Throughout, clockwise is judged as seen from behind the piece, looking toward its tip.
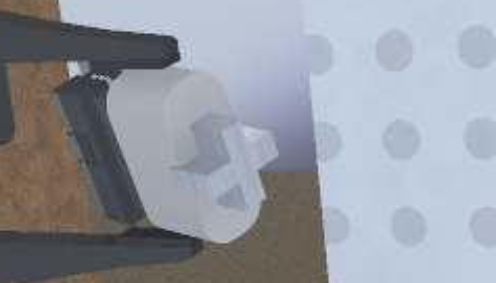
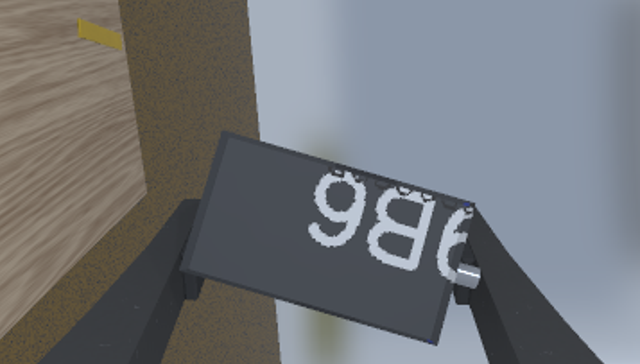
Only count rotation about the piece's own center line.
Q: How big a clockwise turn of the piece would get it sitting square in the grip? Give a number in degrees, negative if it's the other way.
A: -15
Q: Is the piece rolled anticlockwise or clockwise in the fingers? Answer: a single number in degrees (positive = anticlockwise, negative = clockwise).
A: -15
